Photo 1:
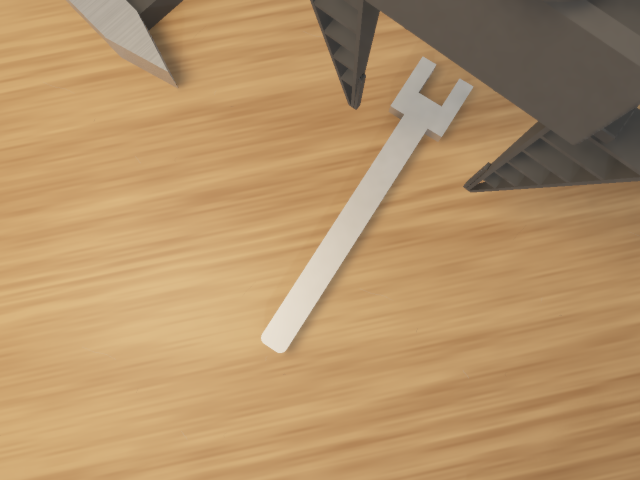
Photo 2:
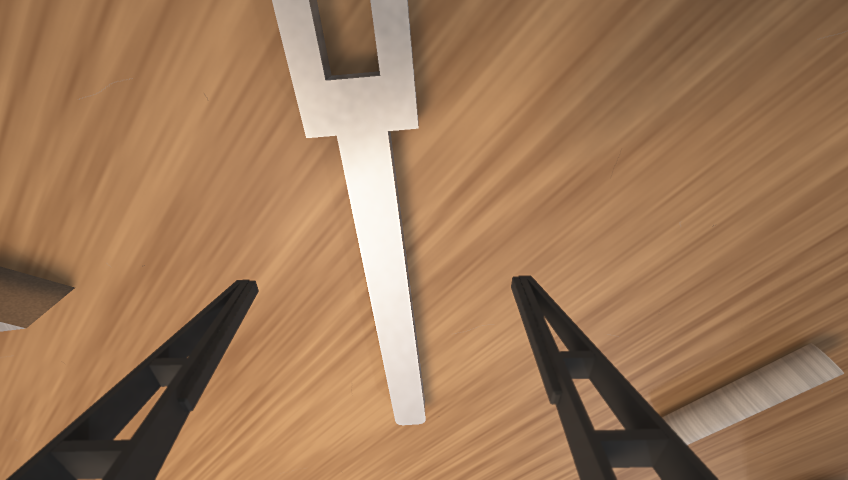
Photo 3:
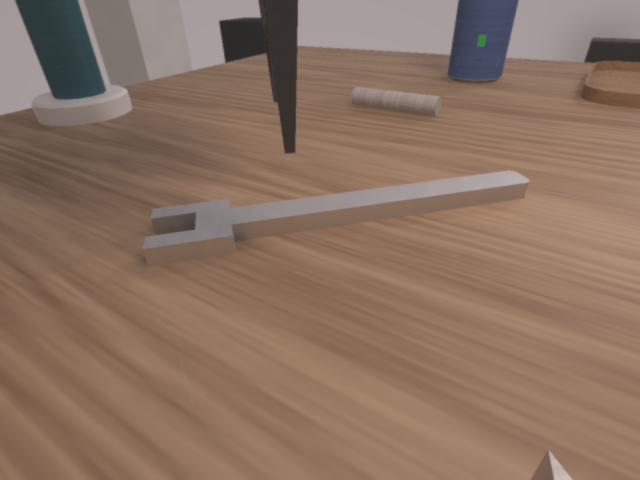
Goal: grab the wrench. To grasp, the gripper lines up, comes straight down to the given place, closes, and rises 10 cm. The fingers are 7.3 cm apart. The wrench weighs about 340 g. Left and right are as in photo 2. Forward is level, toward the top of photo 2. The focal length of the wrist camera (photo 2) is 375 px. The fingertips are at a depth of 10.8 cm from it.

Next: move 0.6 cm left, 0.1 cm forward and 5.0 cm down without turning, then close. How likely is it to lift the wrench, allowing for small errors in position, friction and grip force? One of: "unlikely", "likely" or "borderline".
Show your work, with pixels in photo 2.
Open fingertips: (287, 204) and (471, 202)
Their height above the table: 0.4 cm
Way in: clear.
The fingers overlap it by 0.6 cm from their tips.
Width at the pads: 1.7 cm
Once gripped, the pads press on it head-on.
Weight: about 340 g
Center of mass: (385, 257), 2.5 cm horizontally from the middle of where it's gripped
The pads can hold that.
Answer: likely
